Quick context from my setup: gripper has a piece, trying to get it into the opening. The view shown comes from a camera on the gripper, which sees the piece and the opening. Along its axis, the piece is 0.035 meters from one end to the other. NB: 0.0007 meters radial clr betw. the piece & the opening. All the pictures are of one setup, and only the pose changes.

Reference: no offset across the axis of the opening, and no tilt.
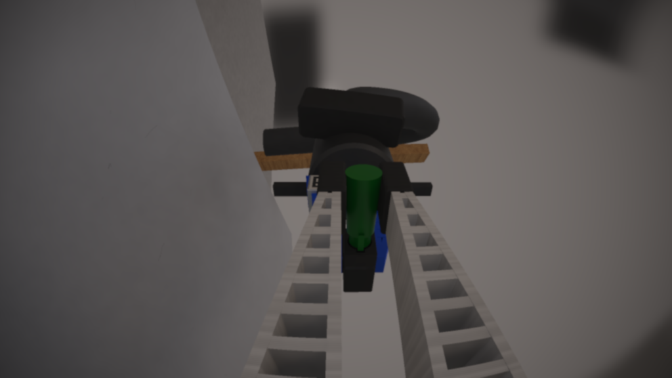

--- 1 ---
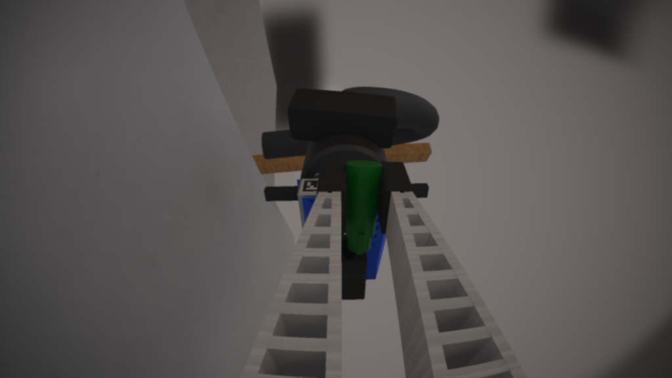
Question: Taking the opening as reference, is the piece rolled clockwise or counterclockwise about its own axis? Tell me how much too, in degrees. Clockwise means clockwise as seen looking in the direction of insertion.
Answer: 0°
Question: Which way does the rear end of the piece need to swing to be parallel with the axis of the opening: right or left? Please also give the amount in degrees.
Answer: 2° left
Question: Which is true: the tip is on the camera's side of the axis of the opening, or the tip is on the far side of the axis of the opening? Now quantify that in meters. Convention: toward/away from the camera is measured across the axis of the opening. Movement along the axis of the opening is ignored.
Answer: 0.0014 m to the camera's side
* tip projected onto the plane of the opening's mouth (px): (358,249)
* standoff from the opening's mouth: 0.0015 m

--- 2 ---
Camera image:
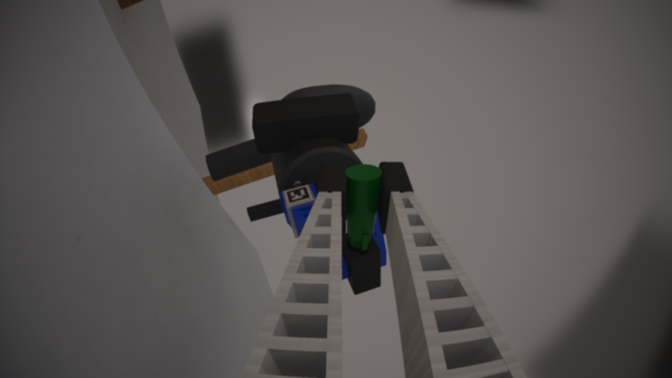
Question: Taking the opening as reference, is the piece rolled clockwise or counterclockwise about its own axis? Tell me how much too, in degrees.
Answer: 0°
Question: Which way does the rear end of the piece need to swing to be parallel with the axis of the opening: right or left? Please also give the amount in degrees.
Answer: 6° left
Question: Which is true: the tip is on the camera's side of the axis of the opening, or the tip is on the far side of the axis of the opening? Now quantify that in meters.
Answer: 0.0004 m to the camera's side
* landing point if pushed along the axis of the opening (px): (359,243)
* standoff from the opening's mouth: 0.0016 m

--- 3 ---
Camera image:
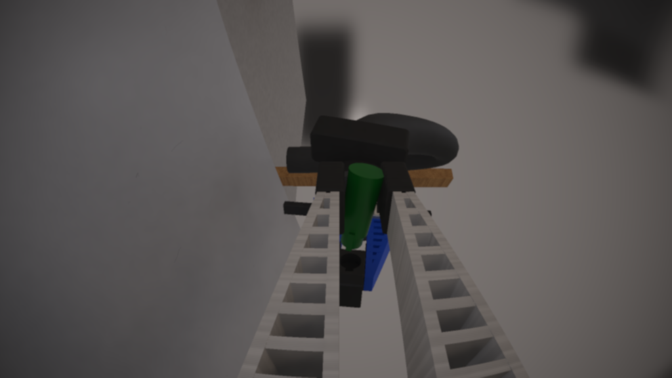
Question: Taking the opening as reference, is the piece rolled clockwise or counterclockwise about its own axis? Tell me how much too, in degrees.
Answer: 9° clockwise
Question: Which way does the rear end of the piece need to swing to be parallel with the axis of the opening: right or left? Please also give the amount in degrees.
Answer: 8° left
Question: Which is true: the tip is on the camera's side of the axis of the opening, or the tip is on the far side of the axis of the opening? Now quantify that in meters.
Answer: 0.0058 m to the camera's side
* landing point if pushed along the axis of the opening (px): (350,269)
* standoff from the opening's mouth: 0.0177 m

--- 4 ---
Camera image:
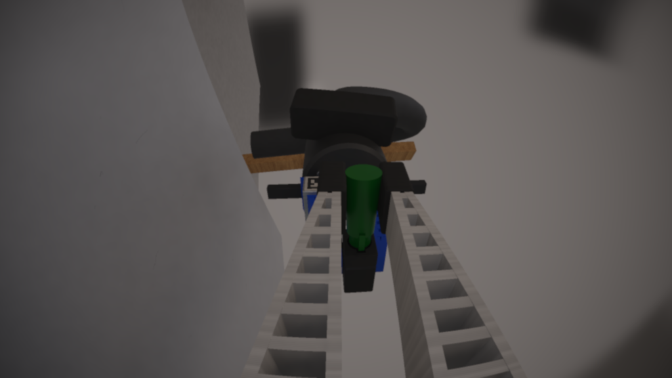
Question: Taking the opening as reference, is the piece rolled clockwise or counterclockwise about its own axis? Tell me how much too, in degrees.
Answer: 0°
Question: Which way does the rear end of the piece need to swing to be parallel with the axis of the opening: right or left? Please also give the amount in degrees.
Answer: 0°
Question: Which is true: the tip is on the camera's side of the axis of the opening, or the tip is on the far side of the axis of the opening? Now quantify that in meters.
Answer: 0.0001 m to the far side
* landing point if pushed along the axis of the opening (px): (359,241)
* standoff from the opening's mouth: 0.0002 m

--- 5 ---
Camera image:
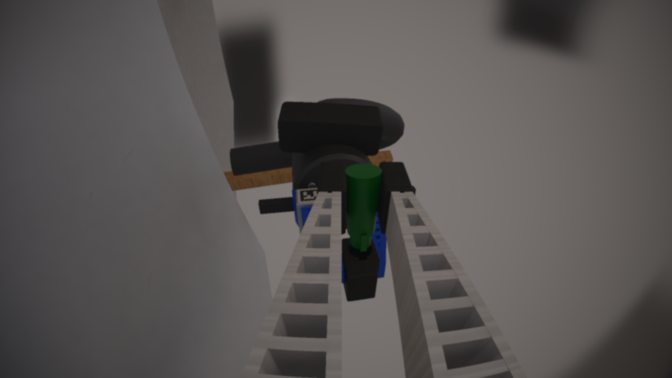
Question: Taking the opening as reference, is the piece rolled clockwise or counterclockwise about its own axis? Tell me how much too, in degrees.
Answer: 0°
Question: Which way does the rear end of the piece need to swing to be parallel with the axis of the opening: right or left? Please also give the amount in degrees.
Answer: 0°
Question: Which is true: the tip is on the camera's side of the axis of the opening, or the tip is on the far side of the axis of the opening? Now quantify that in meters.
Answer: 0.0001 m to the far side
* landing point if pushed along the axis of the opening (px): (360,248)
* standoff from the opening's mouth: 0.0041 m
